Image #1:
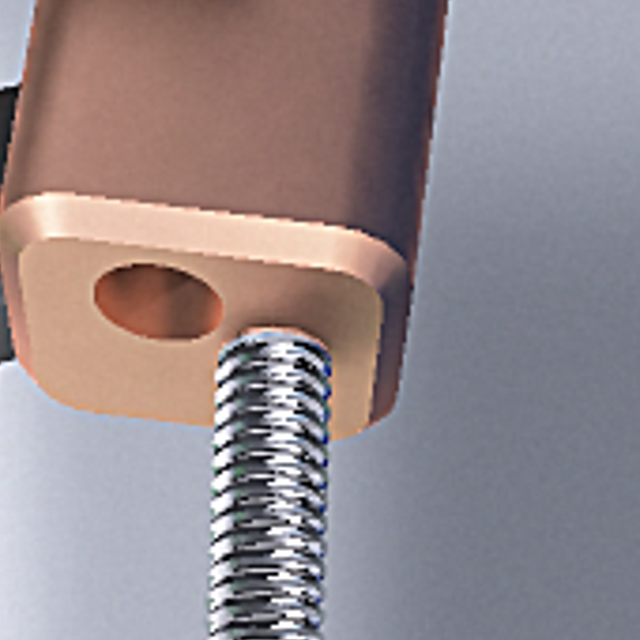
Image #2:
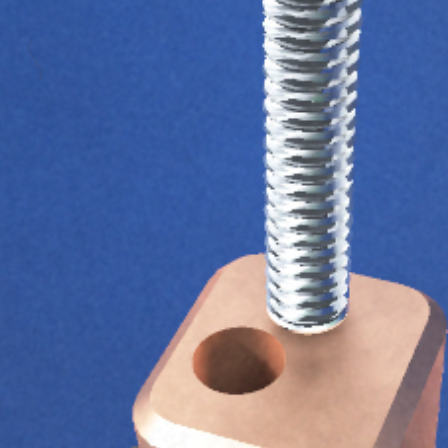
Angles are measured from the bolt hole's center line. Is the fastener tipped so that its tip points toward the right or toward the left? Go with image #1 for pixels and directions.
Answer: Its tip points toward the left.
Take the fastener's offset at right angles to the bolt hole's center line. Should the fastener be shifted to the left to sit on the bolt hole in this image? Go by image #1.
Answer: Yes
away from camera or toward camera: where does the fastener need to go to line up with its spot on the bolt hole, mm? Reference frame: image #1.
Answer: toward camera, 3.2 mm
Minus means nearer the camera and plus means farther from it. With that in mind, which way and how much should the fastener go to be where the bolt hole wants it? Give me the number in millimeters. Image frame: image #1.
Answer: -3.2 mm
